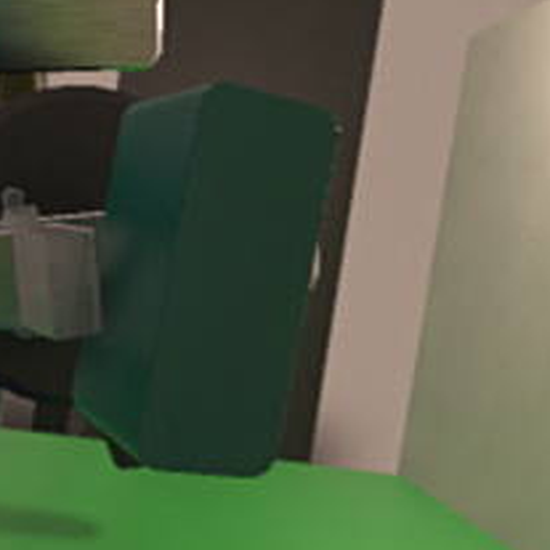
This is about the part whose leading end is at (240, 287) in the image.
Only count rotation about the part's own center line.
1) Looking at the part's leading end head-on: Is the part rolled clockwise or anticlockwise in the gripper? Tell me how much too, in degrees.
clockwise, 16°
